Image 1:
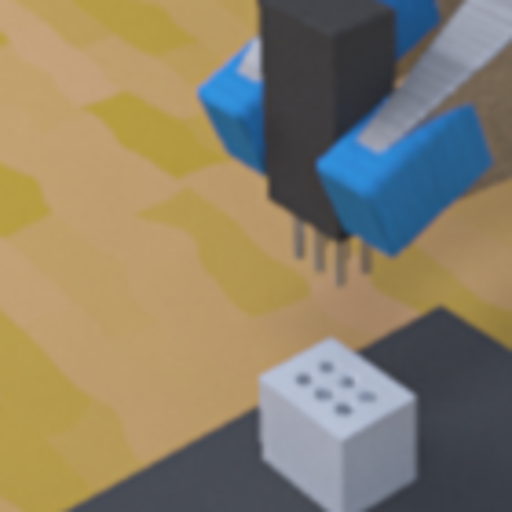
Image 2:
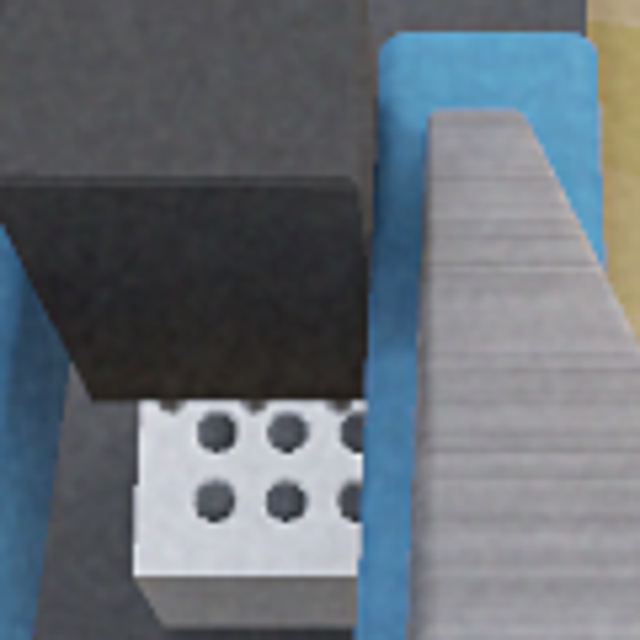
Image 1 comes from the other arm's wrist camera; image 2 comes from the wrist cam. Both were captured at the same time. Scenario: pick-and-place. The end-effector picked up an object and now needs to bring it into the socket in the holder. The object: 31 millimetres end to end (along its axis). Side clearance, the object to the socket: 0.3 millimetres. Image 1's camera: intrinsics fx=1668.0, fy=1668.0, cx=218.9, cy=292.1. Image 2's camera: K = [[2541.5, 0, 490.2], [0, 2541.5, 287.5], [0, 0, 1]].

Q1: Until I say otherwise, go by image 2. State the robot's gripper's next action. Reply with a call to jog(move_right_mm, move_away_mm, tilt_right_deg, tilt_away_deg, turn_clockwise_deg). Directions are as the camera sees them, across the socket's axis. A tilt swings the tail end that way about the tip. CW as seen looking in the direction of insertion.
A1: jog(-0.1, -0.1, 0, 0, 0)
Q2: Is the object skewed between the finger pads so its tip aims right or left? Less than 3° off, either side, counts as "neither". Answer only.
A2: neither
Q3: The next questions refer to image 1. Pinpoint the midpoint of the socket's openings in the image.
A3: (336, 387)
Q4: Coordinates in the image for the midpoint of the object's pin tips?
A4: (332, 263)
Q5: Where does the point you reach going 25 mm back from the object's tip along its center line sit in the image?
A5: (327, 57)
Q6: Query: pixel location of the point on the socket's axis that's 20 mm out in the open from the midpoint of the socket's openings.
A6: (333, 243)
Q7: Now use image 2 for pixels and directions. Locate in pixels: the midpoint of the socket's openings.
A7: (286, 466)
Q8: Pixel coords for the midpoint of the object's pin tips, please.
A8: (256, 359)
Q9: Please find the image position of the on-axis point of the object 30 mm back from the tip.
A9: (178, 78)
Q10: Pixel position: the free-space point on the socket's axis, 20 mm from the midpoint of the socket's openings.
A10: (249, 343)
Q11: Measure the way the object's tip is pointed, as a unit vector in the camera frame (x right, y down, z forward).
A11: [-0.01, 0.32, 0.95]
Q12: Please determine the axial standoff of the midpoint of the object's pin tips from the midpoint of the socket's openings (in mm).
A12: 17.4 mm
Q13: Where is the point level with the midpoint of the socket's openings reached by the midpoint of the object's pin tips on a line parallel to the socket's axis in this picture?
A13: (287, 463)
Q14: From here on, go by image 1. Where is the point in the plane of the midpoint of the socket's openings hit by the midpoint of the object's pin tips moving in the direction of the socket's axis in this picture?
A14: (335, 387)
